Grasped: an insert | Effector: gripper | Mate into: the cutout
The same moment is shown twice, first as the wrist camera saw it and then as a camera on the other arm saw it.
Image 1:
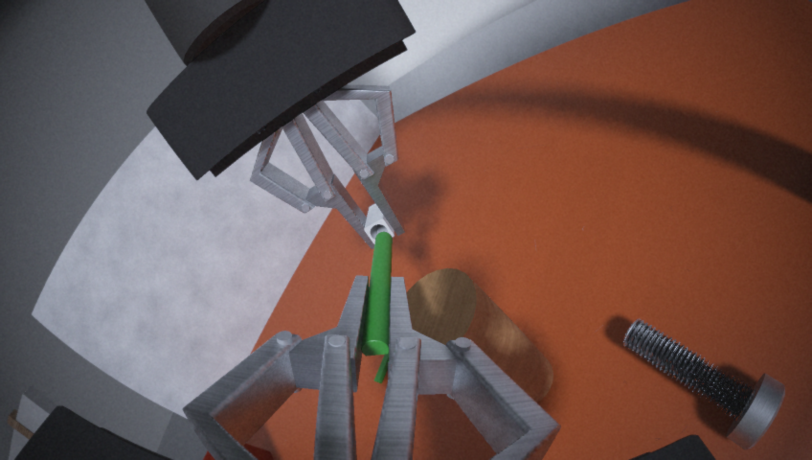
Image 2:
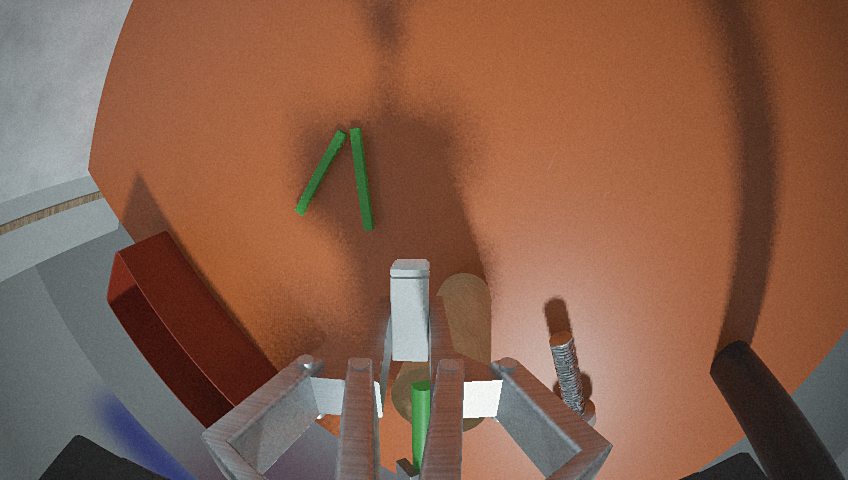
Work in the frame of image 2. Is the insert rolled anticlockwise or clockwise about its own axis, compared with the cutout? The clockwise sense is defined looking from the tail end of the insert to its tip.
clockwise
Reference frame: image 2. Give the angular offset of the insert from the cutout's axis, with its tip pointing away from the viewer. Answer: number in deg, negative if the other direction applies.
0
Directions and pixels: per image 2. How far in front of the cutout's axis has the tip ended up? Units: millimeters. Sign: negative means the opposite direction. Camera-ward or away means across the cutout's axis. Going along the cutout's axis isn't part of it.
0.8
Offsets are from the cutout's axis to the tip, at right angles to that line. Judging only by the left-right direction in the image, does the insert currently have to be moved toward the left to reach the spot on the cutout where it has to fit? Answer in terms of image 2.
Yes
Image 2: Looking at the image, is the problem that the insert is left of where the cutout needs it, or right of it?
It's right of it.
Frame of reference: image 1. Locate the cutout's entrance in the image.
(379, 232)
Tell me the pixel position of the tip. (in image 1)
(384, 239)
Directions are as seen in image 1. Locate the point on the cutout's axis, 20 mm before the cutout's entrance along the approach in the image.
(377, 249)
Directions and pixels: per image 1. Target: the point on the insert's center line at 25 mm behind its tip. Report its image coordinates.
(381, 263)
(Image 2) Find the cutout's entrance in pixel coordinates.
(411, 353)
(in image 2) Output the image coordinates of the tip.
(422, 384)
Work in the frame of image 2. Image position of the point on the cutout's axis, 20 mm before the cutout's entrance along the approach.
(411, 396)
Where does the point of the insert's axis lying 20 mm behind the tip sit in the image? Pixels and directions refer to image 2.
(422, 422)
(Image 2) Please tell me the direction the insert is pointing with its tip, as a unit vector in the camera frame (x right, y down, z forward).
[0.00, -0.99, -0.13]
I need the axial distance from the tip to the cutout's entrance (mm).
13.6
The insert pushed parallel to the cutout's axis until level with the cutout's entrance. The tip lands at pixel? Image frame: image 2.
(422, 354)
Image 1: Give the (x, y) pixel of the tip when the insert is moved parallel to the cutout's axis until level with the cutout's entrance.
(384, 228)
